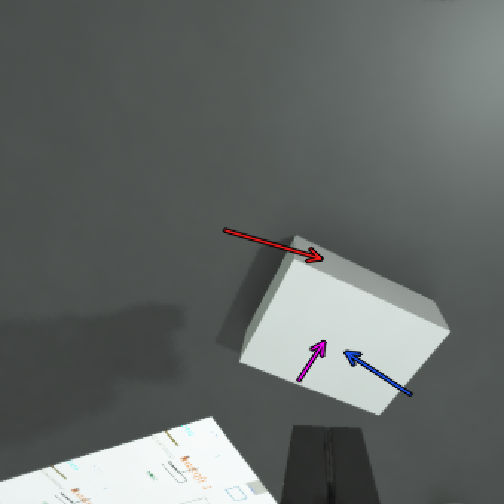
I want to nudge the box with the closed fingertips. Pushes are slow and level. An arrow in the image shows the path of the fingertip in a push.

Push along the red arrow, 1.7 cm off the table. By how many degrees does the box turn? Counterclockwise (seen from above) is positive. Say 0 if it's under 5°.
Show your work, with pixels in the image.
The push goes from [225, 230] to [320, 258].
In the image, it goes mostly right.
The center of mass is at [339, 330].
The push's line passes above the center of mass.
Pushing right, above the center of mass, turns it clockwise.
Answer: -18
